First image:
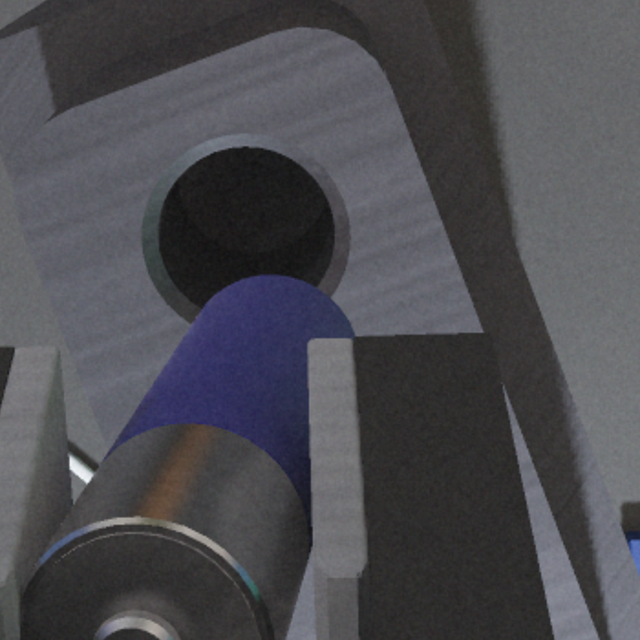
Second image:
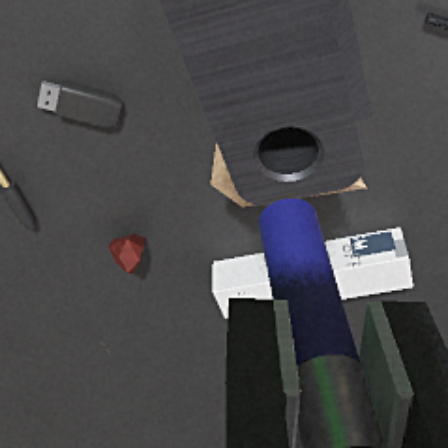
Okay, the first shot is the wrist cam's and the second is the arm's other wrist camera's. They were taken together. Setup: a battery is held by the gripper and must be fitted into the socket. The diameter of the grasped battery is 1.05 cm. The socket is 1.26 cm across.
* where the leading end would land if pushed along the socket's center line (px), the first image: (277, 281)
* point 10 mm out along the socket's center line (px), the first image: (241, 267)
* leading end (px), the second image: (287, 218)
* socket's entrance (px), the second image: (288, 155)

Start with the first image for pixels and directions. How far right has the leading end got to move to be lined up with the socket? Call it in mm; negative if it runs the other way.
-2.2

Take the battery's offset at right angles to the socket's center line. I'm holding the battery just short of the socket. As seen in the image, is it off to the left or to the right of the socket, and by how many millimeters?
To the right, 2.2 mm

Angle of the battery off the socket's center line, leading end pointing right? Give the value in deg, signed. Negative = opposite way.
6

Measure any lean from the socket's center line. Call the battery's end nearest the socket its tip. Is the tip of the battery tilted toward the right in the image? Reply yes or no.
yes
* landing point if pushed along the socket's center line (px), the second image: (279, 142)
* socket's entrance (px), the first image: (245, 237)
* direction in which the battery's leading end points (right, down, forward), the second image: [-0.11, -0.63, 0.77]
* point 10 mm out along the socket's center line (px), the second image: (292, 187)
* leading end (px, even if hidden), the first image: (273, 359)
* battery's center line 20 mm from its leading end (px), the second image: (309, 311)

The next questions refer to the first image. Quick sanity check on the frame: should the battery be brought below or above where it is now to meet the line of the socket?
Above

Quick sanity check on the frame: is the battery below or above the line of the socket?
Below
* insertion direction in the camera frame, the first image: [0.04, -0.09, 1.00]
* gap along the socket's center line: 21.5 mm
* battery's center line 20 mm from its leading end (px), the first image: (227, 461)

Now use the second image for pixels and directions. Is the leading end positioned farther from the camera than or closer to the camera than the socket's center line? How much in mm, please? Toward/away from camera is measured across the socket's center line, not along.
3.5 mm closer

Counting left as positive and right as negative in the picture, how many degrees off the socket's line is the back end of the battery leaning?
-6°

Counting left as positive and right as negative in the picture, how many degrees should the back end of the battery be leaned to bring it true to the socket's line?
6°
